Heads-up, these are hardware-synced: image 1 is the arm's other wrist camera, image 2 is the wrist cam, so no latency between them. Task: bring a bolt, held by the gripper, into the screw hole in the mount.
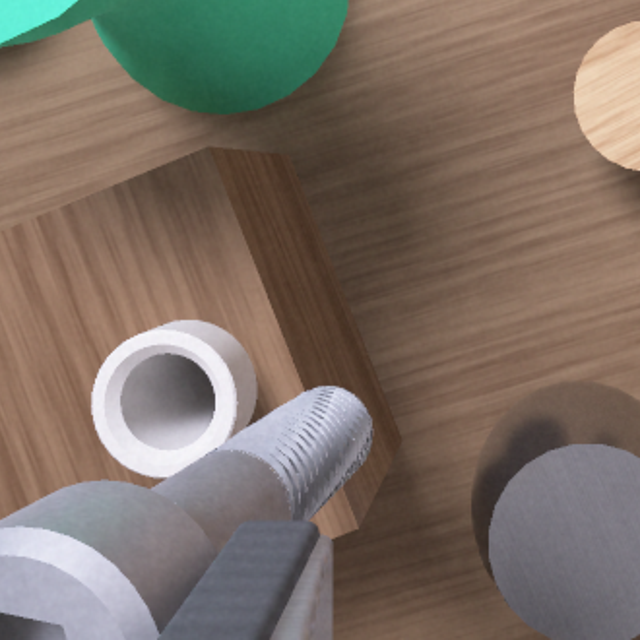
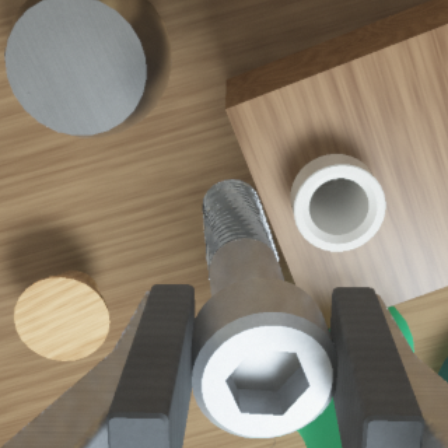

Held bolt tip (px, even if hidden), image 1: x=329, y=430
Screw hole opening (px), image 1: x=163, y=404
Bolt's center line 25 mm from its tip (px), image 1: x=276, y=475
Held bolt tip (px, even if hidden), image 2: x=230, y=205
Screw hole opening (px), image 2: x=340, y=209
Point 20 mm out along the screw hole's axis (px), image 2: x=351, y=234
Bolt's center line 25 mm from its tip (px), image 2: x=238, y=242
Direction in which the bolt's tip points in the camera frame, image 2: [-0.13, -0.36, 0.92]
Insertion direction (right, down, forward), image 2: [-0.06, -0.33, 0.94]
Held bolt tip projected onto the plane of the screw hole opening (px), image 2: x=230, y=199
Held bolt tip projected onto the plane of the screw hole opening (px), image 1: x=336, y=422
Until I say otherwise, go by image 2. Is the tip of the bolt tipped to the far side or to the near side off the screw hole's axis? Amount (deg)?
3° to the near side
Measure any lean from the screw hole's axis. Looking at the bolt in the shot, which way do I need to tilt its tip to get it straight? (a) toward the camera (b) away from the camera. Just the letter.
b
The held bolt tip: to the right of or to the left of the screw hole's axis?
Left
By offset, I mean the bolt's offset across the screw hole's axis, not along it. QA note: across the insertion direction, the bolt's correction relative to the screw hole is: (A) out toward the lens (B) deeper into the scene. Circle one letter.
B
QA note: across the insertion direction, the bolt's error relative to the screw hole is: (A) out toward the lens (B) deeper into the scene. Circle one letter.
A
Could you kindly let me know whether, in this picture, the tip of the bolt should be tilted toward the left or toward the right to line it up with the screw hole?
The tip should be tilted toward the right.
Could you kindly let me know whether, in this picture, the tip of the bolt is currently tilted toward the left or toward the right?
The tip is tilted toward the left.
